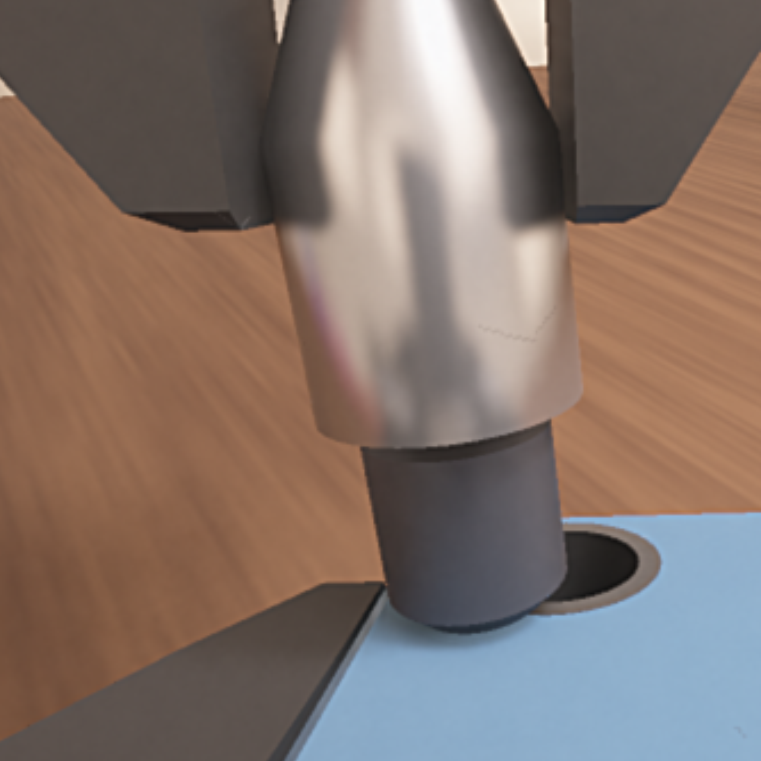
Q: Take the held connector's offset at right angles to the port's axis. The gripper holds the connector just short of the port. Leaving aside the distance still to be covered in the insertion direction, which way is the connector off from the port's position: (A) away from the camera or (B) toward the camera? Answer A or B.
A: B
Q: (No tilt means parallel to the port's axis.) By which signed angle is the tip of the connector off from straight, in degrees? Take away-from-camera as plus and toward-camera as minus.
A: +2.7°
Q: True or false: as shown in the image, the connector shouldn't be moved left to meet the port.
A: True
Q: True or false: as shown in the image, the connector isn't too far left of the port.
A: False
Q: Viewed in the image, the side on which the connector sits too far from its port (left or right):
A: Left
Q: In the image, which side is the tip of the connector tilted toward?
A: Right
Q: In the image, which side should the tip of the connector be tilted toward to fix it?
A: Left
